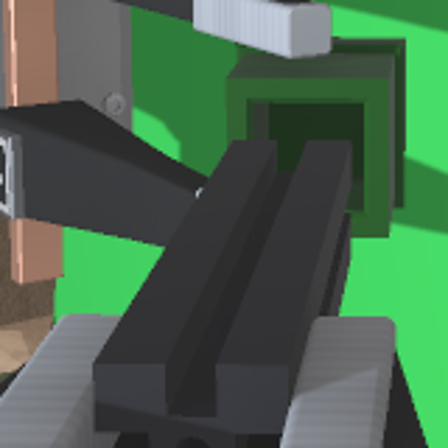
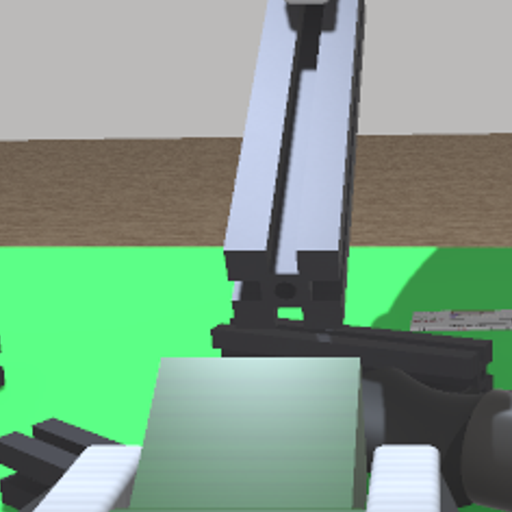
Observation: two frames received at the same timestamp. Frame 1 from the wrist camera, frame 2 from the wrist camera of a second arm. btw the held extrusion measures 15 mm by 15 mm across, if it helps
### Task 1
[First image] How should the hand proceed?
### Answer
It's lined up and straight, so slide it straight in.
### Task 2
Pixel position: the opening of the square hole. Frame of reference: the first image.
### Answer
(308, 158)
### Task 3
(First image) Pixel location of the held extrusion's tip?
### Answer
(292, 198)
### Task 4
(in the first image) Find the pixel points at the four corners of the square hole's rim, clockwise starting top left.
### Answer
(252, 103), (363, 104), (363, 212), (253, 211)
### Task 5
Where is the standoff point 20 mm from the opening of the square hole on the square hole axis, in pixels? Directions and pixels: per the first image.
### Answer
(294, 194)
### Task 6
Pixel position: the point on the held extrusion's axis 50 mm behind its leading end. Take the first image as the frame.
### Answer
(240, 333)
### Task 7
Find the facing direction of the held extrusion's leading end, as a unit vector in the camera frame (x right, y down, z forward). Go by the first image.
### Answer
[0.00, -0.14, 0.99]
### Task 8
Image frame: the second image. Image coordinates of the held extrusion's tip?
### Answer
(285, 290)
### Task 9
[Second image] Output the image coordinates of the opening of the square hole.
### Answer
(269, 419)
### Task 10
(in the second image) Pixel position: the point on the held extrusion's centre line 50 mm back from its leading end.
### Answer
(311, 72)
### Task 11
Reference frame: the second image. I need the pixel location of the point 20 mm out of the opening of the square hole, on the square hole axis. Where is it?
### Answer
(284, 300)
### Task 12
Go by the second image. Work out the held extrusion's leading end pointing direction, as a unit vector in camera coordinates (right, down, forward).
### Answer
[0.00, 0.69, -0.73]
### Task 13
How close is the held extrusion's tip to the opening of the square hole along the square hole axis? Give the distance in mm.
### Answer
21.7 mm
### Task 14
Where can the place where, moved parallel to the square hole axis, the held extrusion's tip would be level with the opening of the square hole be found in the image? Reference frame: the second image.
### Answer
(269, 419)
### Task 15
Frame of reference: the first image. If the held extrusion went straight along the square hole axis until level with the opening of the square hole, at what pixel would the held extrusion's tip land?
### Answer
(308, 158)
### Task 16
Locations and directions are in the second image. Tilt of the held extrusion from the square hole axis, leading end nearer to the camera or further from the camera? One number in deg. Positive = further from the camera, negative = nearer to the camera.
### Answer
0
